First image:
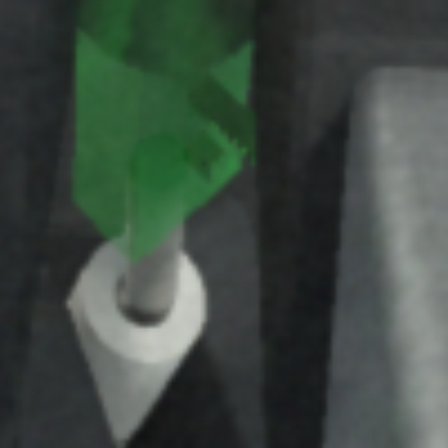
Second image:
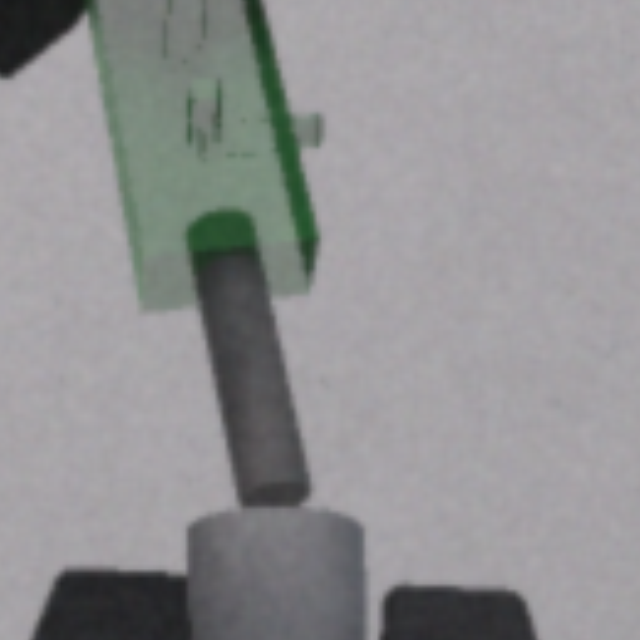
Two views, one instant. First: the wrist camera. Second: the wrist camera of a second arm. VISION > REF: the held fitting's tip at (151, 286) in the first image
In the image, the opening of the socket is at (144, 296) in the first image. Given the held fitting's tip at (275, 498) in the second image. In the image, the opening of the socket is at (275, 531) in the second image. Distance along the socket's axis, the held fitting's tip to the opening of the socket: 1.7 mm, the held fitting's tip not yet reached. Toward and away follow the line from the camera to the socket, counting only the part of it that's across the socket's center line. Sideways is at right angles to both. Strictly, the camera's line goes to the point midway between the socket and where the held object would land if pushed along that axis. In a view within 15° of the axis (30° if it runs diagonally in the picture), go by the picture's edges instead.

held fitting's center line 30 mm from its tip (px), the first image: (166, 38)
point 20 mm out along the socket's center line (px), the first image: (228, 154)
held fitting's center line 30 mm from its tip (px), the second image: (177, 30)
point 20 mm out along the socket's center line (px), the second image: (271, 164)
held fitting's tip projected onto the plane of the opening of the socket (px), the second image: (276, 531)
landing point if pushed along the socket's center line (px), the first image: (144, 296)
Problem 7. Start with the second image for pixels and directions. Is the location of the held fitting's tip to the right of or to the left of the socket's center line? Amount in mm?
0 mm
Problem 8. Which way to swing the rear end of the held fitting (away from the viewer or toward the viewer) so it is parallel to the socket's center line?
toward
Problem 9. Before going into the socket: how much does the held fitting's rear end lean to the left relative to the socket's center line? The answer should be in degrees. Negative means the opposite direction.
10
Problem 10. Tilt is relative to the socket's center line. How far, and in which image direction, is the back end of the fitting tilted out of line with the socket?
10° to the left
